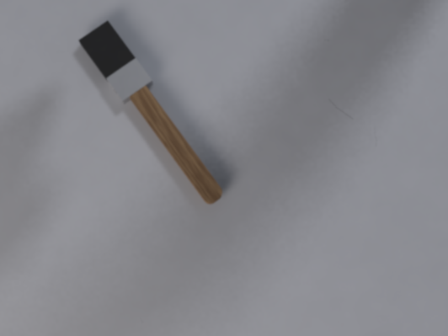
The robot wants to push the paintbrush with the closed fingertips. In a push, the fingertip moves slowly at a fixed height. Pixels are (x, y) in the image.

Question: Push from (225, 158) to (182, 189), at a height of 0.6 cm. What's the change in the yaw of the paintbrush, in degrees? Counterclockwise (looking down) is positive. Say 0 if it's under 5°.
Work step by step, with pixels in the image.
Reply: In the image, it goes mostly left.
The center of mass is at (145, 102).
The push's line passes below the center of mass.
Pushing left, below the center of mass, turns it clockwise.
Answer: -16
